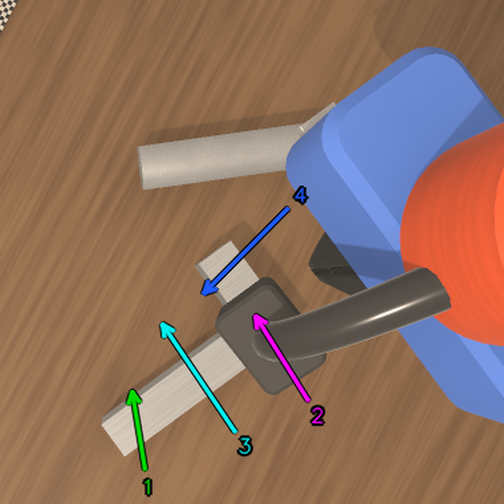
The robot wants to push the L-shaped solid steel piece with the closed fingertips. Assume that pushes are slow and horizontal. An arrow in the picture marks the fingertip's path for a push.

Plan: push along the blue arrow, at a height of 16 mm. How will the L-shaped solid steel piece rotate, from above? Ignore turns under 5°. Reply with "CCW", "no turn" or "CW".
CCW
